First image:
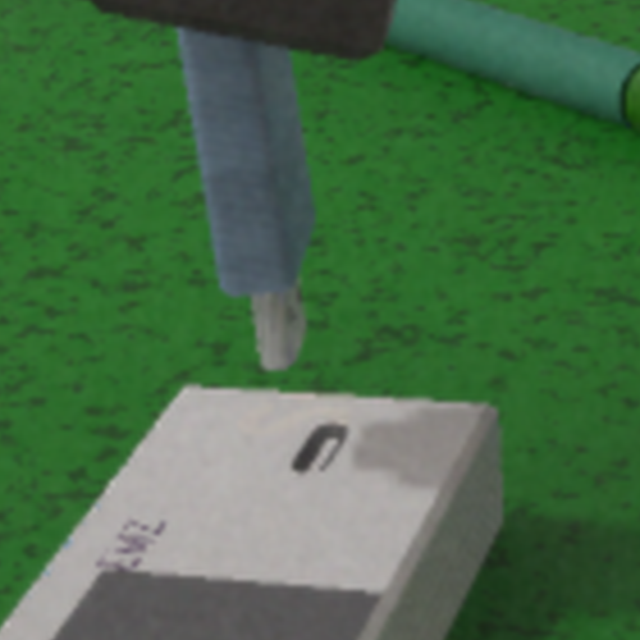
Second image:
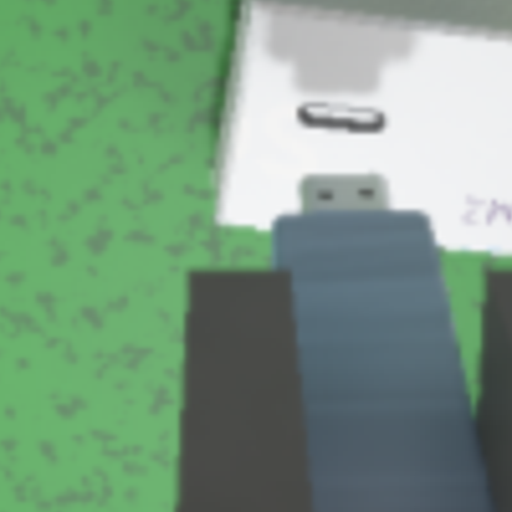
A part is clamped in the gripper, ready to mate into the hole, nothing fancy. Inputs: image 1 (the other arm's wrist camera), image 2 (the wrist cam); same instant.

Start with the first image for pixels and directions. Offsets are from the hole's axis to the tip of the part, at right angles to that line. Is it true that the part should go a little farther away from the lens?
No

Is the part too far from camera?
Yes

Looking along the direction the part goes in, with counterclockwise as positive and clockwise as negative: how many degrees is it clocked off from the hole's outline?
8°

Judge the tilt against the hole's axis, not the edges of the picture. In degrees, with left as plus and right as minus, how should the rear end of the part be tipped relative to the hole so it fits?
-5°

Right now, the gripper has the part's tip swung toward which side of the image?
Right

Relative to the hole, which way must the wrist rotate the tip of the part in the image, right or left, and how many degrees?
Left, 5 degrees

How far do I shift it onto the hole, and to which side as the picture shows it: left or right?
2.1 mm to the right
